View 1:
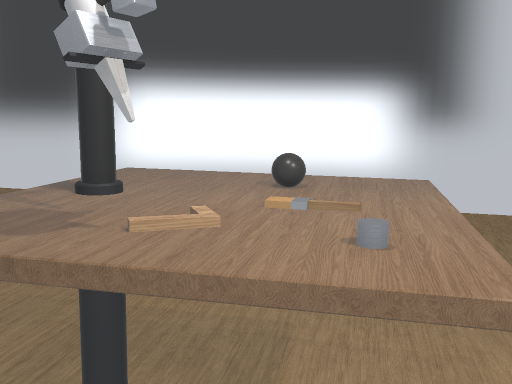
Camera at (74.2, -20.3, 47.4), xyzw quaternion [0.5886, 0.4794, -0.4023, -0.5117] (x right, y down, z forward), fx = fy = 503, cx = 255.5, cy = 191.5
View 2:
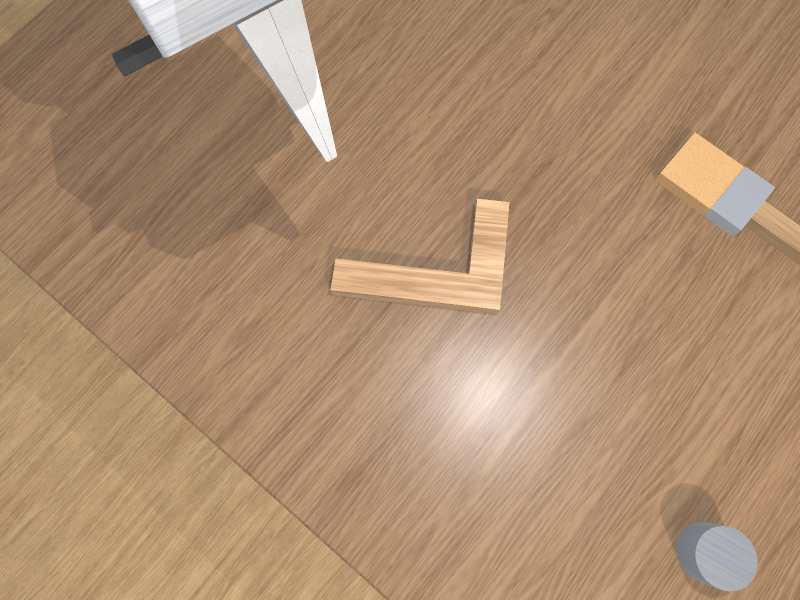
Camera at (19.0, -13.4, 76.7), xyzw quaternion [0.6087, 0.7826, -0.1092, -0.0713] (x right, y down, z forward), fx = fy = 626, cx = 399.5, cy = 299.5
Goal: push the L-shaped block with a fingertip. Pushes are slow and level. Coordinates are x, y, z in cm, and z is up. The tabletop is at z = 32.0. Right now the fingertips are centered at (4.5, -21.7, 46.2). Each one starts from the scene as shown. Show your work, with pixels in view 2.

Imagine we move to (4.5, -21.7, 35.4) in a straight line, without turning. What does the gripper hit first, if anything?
Path of the gripper's tip: (329, 157) to (349, 230)
Height above the table: 14.2 cm to 3.4 cm
Nothing is in the way.
Answer: Nothing

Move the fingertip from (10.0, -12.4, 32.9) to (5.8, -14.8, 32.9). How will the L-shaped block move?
Center of mass: (440, 271)
Path: (458, 343) to (439, 279)
Looking along the push, its line passes 0.3 cm left of the center of mass.
That leaves almost no lever to turn it.
Answer: It slides along with almost no turn.

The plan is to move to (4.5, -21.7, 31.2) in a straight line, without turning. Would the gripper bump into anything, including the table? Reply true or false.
Path of the gripper's tip: (329, 157) to (355, 250)
Height above the table: 14.2 cm to -0.8 cm
After 14.1 cm, a finger hits the table at (355, 242).
Answer: true

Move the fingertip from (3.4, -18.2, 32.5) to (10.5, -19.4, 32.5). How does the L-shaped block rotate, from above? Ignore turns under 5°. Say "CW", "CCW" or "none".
Center of mass: (440, 271)
Path: (402, 241) to (362, 328)
Looking along the push, its line passes 3.5 cm right of the center of mass.
Pushing on the right turns it counterclockwise.
Answer: CCW

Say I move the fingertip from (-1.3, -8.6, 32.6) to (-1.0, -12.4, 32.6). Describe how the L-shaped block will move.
Center of mass: (440, 271)
Path: (541, 212) to (490, 205)
Looking along the push, its line passes 5.8 cm right of the center of mass.
Pushing on the right turns it counterclockwise.
Answer: It slides, and turns counterclockwise by about 10° (seen from above).

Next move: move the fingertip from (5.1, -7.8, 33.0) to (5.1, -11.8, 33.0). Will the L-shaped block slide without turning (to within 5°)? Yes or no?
Center of mass: (440, 271)
Path: (536, 293) to (482, 280)
Looking along the push, its line passes 0.1 cm right of the center of mass.
That leaves almost no lever to turn it.
Answer: Yes

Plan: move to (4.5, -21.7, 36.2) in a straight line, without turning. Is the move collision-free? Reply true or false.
Path of the gripper's tip: (329, 157) to (348, 226)
Height above the table: 14.2 cm to 4.2 cm
Nothing is in the way.
Answer: true

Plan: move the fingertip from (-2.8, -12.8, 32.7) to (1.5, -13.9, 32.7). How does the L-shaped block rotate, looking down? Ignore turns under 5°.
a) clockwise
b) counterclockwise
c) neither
Center of mass: (440, 271)
Path: (491, 182) to (464, 230)
Looking along the push, its line passes 0.1 cm left of the center of mass.
That leaves almost no lever to turn it.
Answer: c
